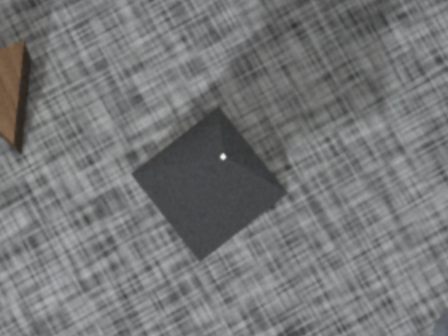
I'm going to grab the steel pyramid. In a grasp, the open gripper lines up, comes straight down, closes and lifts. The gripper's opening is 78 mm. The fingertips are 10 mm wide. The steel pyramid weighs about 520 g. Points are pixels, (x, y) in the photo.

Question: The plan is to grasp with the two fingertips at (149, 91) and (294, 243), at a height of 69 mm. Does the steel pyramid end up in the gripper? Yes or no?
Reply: Yes
